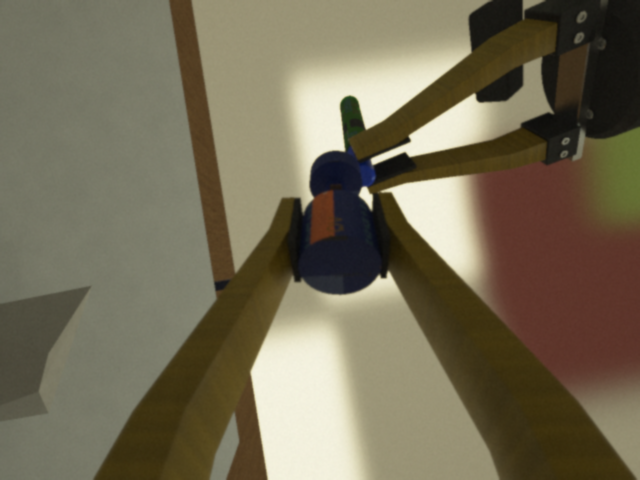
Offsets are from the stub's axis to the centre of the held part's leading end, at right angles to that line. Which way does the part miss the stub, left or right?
left

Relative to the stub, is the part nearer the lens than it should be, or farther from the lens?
Nearer
